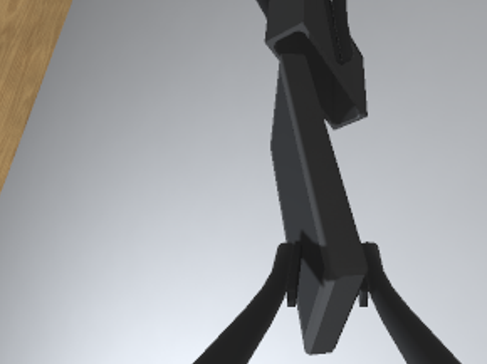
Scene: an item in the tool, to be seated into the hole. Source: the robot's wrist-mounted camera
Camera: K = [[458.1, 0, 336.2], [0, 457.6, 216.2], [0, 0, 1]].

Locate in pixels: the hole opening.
[320, 83]
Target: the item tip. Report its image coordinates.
[286, 104]
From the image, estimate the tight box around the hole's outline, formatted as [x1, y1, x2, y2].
[275, 32, 358, 124]
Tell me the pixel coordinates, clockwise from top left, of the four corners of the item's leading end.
[283, 54], [301, 56], [288, 145], [272, 145]
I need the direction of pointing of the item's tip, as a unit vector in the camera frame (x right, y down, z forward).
[-0.20, -0.76, 0.62]
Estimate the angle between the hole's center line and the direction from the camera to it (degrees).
40°
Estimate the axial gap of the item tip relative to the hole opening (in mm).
10.0 mm
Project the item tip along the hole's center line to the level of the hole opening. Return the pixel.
[287, 88]
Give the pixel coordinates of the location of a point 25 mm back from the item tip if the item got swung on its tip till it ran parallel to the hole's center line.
[283, 147]
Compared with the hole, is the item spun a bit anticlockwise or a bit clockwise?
clockwise
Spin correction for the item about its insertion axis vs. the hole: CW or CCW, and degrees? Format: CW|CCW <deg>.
CCW 41
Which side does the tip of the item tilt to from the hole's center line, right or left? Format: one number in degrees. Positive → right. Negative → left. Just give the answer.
-10
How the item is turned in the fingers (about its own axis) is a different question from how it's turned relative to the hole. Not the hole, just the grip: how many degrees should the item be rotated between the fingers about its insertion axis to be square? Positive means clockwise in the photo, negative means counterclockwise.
-11°
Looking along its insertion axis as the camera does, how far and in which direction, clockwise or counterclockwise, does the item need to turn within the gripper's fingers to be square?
It needs to turn 11° counterclockwise in the fingers.
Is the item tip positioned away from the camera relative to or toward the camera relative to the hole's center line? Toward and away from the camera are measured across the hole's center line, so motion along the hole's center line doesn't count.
away
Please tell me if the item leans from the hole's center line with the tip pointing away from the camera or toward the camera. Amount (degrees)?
away, 6°
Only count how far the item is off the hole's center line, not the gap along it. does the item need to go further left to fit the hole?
no
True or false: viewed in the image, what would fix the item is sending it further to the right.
True
